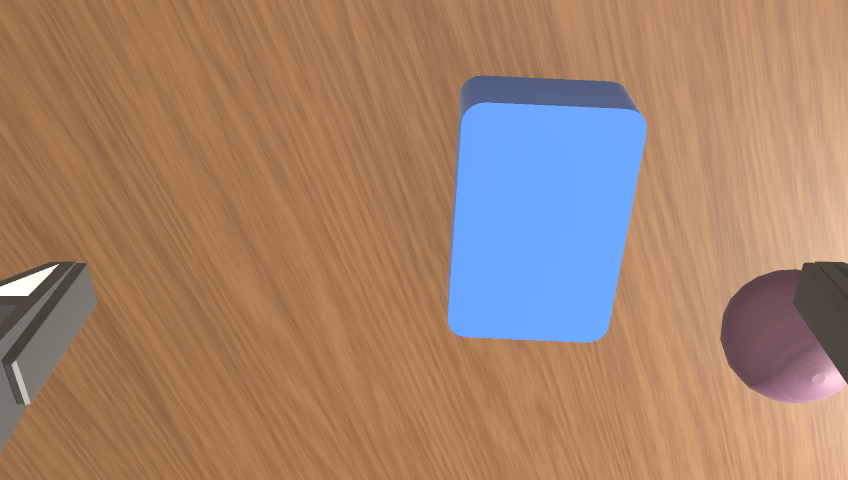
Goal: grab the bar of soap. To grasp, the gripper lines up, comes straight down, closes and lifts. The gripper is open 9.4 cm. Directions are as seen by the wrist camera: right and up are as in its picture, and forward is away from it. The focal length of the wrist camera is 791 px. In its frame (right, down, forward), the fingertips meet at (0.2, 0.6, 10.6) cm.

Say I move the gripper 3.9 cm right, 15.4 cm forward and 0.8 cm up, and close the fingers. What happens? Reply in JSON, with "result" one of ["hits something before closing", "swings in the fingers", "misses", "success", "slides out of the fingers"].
{"result": "success"}

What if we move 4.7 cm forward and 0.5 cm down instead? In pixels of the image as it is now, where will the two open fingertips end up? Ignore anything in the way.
(194, 295) and (681, 295)

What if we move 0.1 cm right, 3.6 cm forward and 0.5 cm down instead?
(183, 298) and (708, 298)

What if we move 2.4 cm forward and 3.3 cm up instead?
(153, 74) and (728, 70)
